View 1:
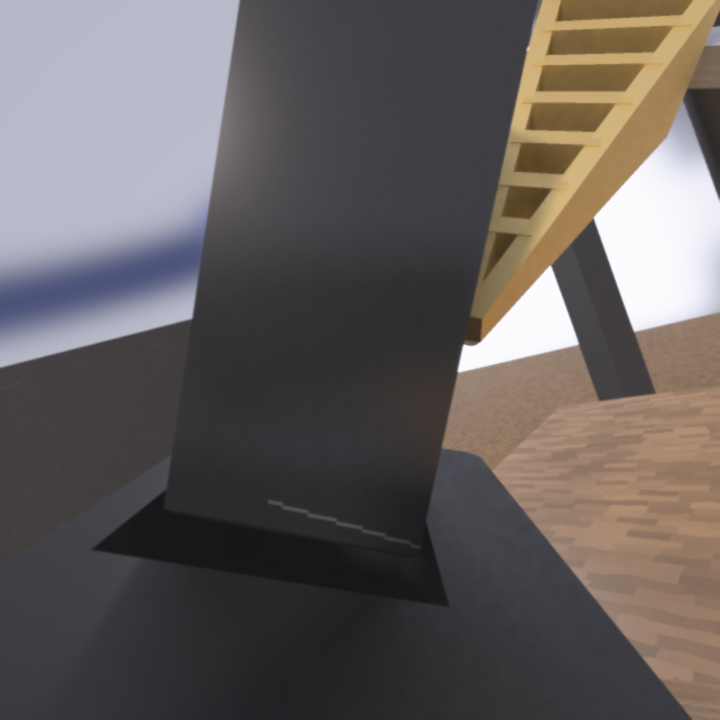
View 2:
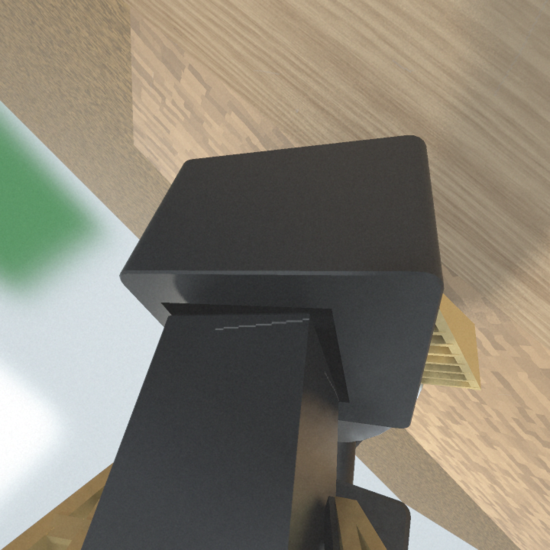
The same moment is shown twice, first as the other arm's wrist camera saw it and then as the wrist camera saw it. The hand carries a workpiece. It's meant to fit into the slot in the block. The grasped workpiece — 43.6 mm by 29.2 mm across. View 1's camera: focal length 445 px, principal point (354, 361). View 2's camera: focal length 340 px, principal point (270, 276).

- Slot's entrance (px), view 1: (306, 485)
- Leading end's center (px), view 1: (311, 471)
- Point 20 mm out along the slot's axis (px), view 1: (323, 357)
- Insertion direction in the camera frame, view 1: [-0.14, 0.99, 0.09]
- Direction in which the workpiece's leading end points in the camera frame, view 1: [-0.19, 0.98, 0.10]
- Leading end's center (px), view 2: (266, 359)
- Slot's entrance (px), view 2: (270, 360)
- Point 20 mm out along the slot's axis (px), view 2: (251, 447)
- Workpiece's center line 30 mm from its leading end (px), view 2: (242, 508)
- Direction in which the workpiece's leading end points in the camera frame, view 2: [0.15, -0.80, 0.59]
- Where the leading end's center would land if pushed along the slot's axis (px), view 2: (267, 354)
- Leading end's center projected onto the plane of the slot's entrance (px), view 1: (310, 478)

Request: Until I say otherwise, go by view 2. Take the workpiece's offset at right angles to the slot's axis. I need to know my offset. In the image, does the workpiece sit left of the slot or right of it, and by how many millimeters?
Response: Left of it, 0.9 mm

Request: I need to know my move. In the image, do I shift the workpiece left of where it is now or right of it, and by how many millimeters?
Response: Right of it, 0.9 mm

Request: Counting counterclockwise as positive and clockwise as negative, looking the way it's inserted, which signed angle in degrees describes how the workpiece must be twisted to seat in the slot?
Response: -2°

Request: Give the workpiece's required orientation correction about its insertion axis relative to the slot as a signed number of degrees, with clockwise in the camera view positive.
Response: 2°

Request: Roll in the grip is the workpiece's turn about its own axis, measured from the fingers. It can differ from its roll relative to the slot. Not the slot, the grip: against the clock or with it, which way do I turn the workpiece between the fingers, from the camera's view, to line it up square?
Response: with

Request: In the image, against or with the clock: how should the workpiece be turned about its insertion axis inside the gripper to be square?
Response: with the clock

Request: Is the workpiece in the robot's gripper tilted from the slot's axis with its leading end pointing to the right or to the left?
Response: Left

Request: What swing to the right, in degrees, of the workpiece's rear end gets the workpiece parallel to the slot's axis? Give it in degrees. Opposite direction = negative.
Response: -3

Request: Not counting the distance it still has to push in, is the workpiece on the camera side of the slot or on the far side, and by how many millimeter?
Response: On the camera side, 3.2 mm.

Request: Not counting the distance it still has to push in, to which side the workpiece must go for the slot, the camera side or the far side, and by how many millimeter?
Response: To the far side, 3.2 mm.

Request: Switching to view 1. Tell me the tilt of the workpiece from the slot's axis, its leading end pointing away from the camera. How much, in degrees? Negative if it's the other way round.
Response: +1

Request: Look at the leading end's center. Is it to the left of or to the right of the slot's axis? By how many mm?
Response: Right, 0.5 mm

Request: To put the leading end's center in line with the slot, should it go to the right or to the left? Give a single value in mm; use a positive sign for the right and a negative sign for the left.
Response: -0.5
